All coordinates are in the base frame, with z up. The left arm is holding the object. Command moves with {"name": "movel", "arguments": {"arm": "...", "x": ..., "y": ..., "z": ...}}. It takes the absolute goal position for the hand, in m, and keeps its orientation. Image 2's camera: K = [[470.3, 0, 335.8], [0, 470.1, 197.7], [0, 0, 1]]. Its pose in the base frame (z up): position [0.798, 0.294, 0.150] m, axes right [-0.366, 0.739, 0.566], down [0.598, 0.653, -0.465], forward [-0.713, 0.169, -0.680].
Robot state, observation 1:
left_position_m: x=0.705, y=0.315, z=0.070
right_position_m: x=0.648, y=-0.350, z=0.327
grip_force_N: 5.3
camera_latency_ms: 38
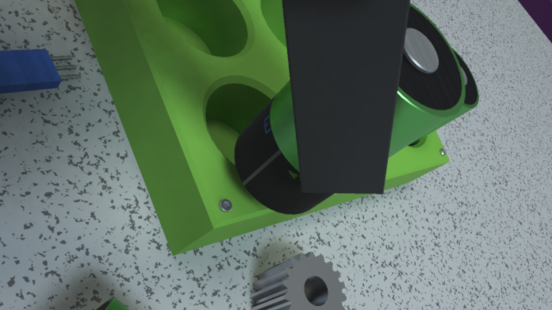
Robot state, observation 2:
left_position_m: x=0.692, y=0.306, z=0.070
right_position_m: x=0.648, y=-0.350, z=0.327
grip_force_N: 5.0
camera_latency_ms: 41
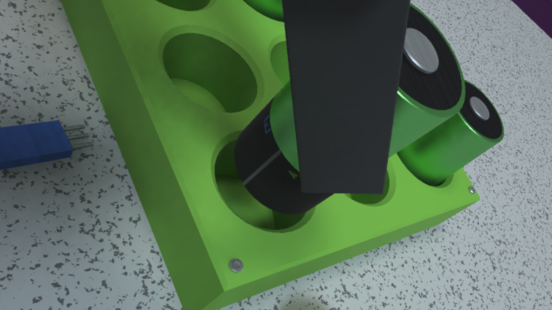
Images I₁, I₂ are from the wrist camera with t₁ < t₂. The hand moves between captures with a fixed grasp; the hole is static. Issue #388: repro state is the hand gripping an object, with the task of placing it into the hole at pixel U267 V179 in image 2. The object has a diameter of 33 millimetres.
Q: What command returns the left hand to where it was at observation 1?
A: {"name": "movel", "arguments": {"arm": "left", "x": 0.705, "y": 0.315, "z": 0.070}}
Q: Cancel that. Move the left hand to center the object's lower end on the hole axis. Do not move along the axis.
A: {"name": "movel", "arguments": {"arm": "left", "x": 0.691, "y": 0.305, "z": 0.070}}
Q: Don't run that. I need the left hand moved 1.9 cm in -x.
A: {"name": "movel", "arguments": {"arm": "left", "x": 0.673, "y": 0.306, "z": 0.070}}
